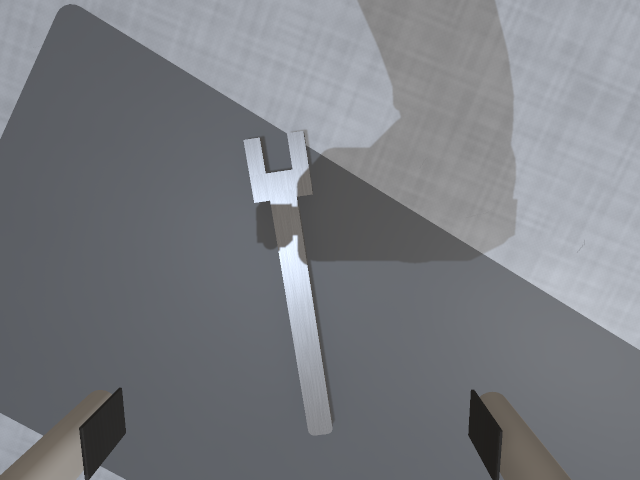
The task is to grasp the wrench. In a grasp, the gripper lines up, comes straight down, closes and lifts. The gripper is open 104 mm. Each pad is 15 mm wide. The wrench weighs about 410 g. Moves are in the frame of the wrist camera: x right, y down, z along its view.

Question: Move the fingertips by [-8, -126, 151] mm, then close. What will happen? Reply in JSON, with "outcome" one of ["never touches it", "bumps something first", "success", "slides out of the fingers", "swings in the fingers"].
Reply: {"outcome": "swings in the fingers"}

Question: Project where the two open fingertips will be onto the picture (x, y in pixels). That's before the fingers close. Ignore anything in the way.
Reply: [221, 132] and [372, 130]

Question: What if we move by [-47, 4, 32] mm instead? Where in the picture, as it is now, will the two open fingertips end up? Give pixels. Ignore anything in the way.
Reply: [43, 384] and [312, 386]

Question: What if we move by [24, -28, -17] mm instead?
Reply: [184, 330] and [589, 331]

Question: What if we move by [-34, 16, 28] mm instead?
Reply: [71, 419] and [348, 421]
